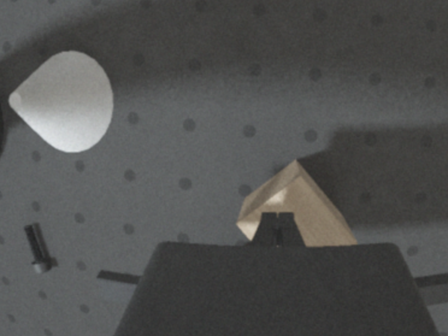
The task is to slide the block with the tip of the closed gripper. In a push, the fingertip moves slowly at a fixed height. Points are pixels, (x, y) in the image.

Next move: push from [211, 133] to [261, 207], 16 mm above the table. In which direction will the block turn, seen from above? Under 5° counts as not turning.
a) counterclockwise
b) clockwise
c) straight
a
